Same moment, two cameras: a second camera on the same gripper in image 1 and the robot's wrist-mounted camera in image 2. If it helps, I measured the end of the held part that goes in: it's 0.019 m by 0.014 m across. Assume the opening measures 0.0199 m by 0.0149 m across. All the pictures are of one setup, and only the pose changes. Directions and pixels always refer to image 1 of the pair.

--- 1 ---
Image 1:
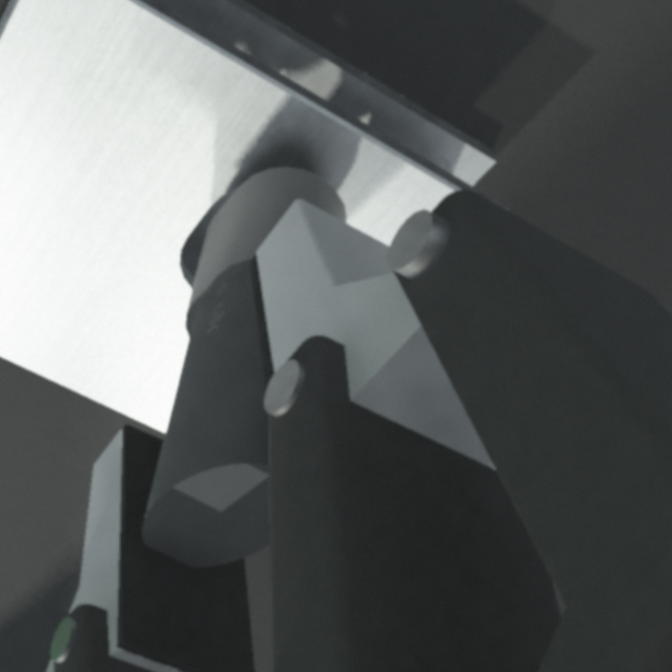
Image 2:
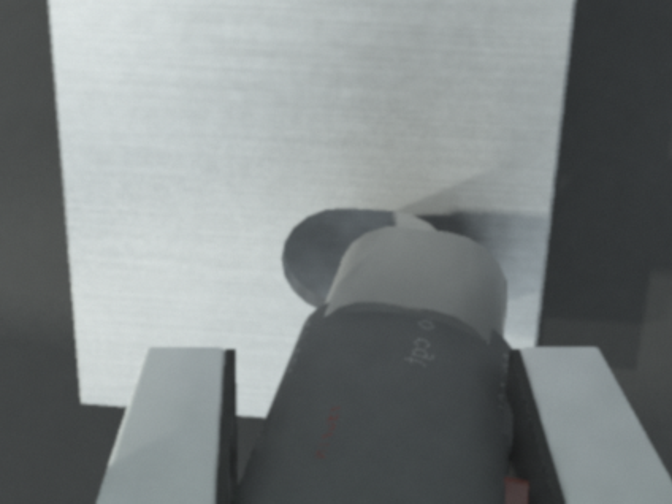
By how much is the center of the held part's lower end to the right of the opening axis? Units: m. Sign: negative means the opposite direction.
+0.0034
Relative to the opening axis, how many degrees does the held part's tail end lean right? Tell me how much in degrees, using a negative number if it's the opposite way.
-7
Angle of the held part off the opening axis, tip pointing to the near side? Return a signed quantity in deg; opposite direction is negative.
+6
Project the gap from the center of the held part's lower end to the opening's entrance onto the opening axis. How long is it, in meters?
0.0031 m

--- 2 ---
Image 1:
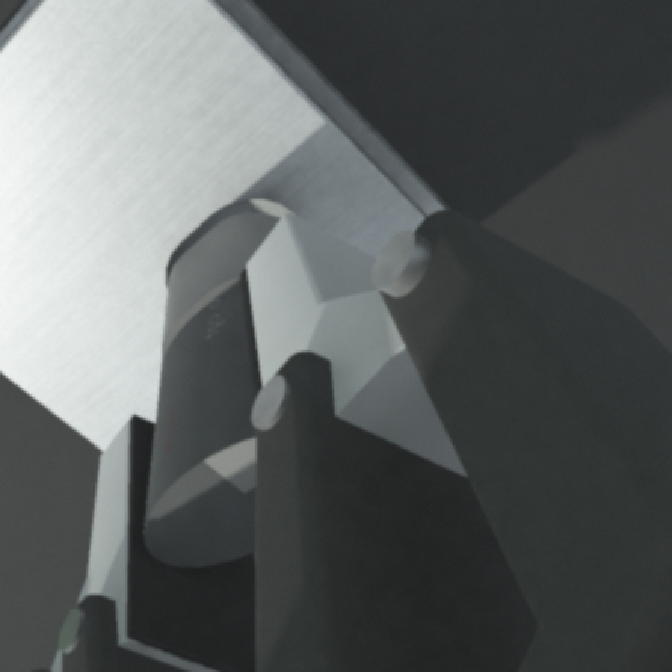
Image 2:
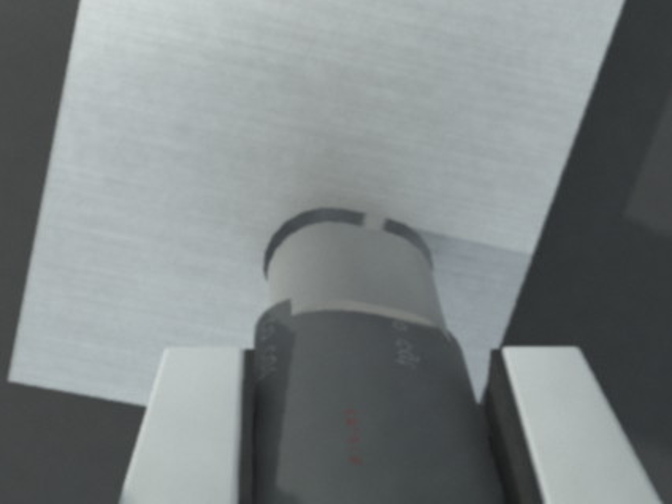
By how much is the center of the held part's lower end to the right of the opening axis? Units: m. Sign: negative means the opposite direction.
+0.0001
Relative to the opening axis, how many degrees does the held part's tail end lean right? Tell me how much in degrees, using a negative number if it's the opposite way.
0
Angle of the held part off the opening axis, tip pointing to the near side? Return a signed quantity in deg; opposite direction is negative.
0
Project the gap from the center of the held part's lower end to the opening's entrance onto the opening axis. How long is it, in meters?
0.0017 m

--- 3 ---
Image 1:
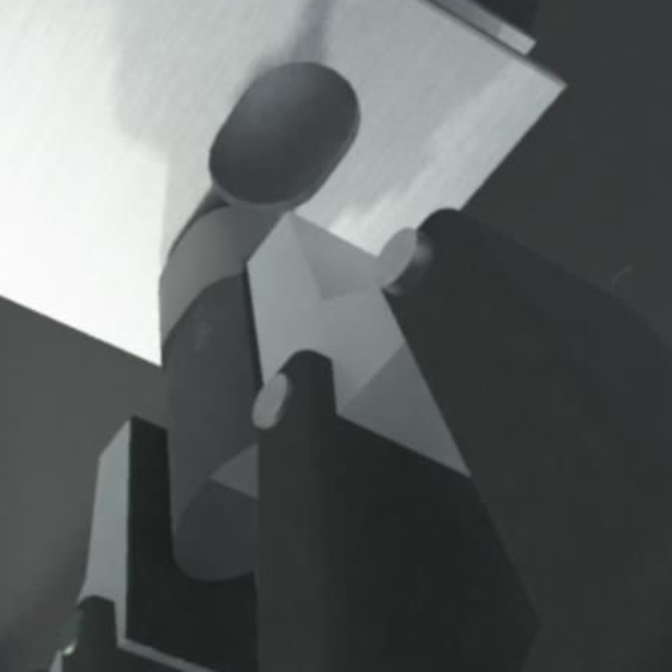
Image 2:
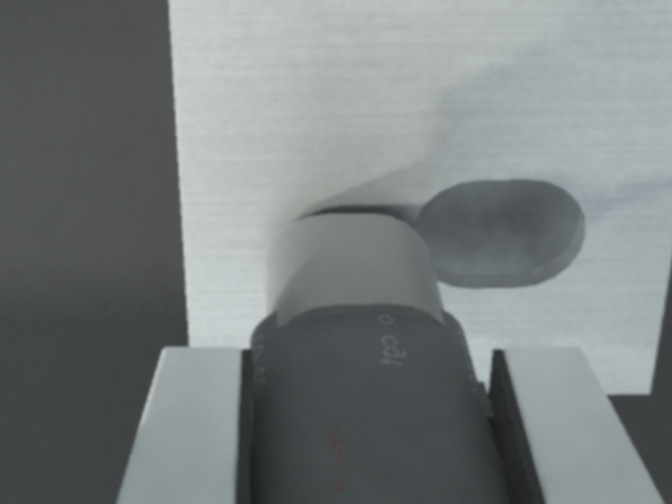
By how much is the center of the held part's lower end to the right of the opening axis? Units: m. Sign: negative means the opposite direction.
-0.0096
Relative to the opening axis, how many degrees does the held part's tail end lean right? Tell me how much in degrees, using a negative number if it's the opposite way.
+1
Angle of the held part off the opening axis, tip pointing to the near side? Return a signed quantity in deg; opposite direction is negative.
-1
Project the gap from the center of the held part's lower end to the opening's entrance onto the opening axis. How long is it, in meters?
0.0013 m

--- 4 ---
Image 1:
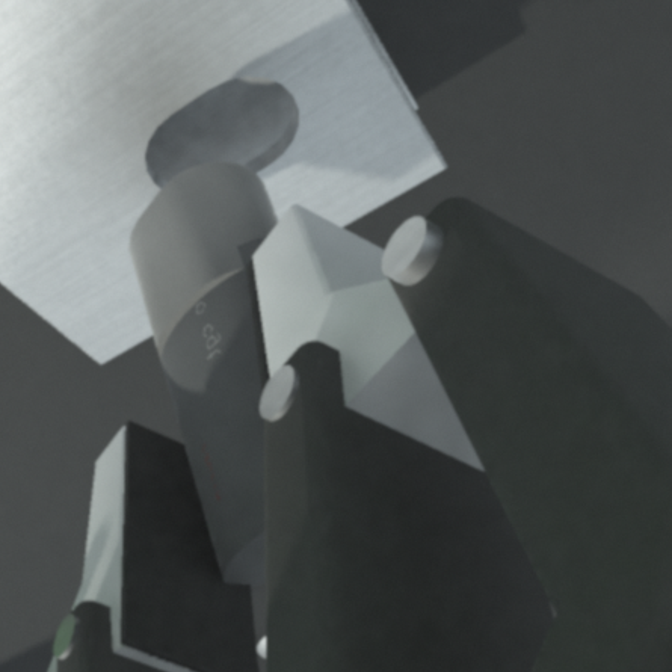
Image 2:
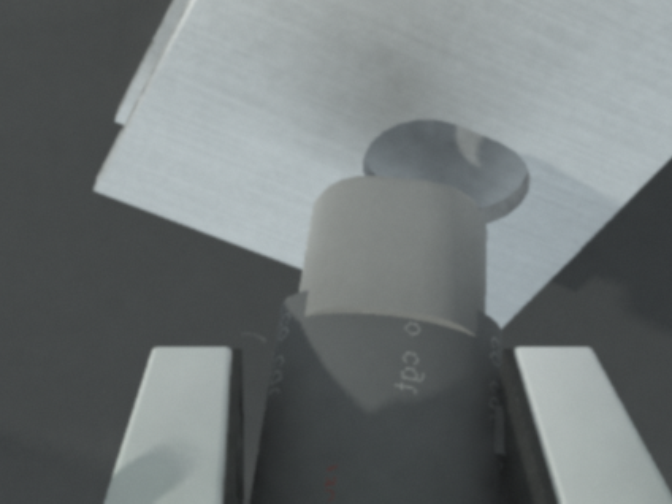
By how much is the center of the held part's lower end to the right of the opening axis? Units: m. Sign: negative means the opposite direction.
-0.0056
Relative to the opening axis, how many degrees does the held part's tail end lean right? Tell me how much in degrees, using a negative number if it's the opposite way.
+3
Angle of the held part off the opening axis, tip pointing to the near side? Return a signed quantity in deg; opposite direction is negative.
+7
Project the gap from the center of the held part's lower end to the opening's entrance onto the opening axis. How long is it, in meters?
0.0090 m
